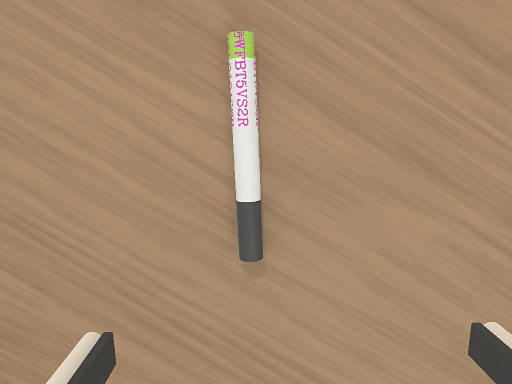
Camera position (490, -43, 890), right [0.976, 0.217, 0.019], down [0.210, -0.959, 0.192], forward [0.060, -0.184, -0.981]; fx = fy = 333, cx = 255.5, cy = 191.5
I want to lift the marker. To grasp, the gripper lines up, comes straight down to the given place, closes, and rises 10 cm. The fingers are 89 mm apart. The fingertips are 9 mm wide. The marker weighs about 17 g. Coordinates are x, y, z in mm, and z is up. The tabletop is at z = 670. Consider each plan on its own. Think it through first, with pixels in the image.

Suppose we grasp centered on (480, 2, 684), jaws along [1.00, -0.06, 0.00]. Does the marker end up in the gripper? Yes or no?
Open fingertips: (173, 21) and (320, 67)
Their height above the table: 14 mm
Way in: clear.
The fingers overlap it by 2 mm from their tips.
They meet a corner or a slope.
That's too steep for friction to hold.
Answer: No

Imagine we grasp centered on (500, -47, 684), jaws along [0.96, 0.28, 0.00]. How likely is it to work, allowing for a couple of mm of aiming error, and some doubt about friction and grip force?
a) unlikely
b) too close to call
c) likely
Open fingertips: (191, 141) and (336, 131)
Their height above the table: 14 mm
Way in: clear.
The fingers overlap it by 2 mm from their tips.
They meet a corner or a slope.
That's too steep for friction to hold.
Answer: a

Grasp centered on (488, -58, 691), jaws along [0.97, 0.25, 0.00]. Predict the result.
Open fingertips: (165, 153) and (315, 147)
Their height above the table: 21 mm
Way in: clear.
Between the pads: nothing. They close 5 mm short of it.
Answer: The fingers miss it, and close on air.

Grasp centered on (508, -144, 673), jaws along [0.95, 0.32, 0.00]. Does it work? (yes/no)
Open fingertips: (179, 282) and (306, 268)
Their height above the table: 3 mm
Way in: clear.
Between the pads: nothing. They close 10 mm to the side of it.
Answer: no
